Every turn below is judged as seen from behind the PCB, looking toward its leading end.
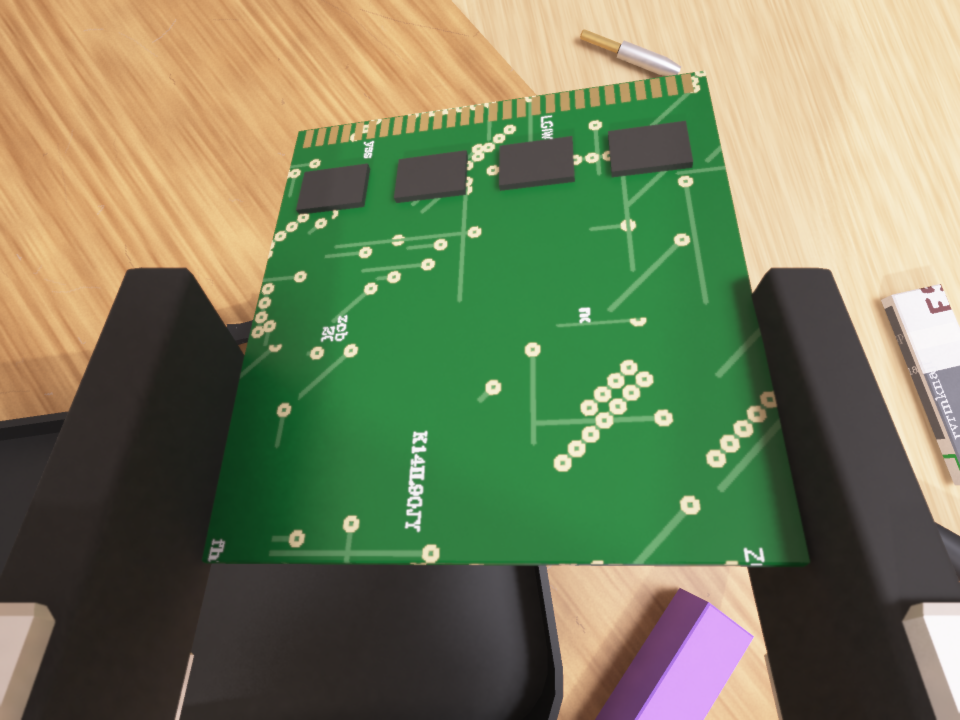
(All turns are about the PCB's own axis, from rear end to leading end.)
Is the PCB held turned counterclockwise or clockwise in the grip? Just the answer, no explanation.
Counterclockwise
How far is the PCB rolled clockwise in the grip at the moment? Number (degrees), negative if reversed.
-12
